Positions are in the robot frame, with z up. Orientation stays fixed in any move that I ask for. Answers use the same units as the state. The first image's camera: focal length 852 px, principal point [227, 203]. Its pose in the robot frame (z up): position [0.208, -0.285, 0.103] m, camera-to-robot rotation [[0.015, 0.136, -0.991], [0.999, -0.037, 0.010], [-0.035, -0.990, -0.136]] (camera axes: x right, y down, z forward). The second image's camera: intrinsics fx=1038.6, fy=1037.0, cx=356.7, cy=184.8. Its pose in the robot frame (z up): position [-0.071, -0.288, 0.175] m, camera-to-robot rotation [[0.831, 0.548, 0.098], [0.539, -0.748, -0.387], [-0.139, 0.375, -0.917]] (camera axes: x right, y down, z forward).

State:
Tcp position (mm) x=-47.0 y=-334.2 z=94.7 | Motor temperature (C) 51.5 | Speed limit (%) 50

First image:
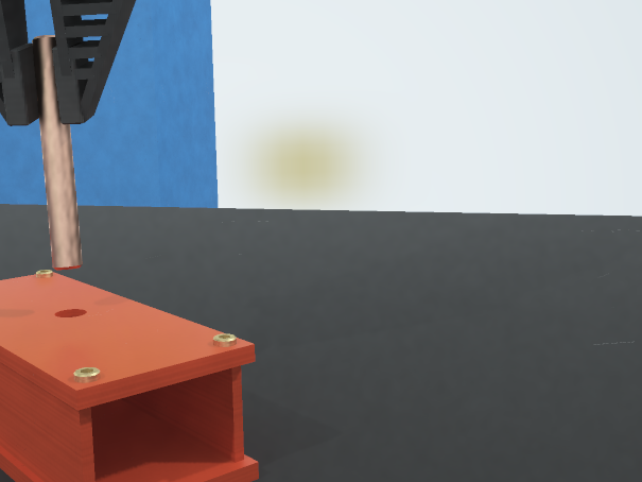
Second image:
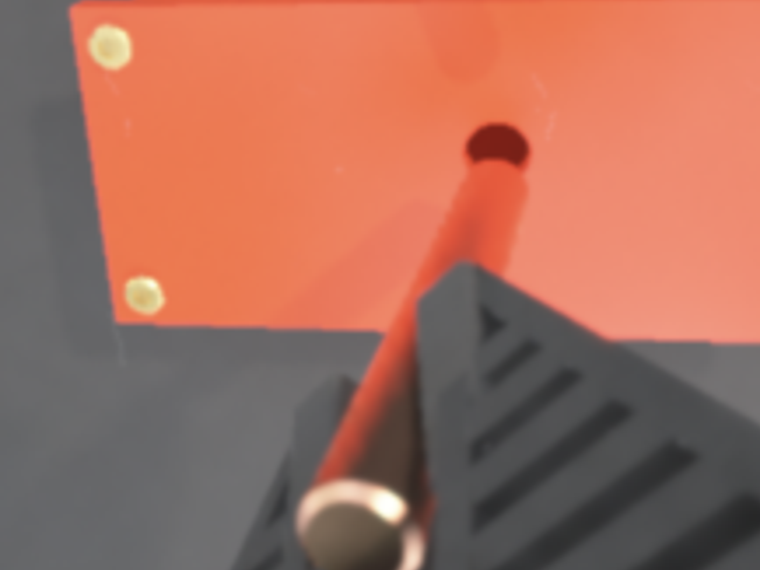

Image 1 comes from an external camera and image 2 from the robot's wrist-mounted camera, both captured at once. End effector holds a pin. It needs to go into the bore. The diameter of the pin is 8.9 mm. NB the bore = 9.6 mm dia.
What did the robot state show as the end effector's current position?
x=-47.0 y=-334.2 z=94.7
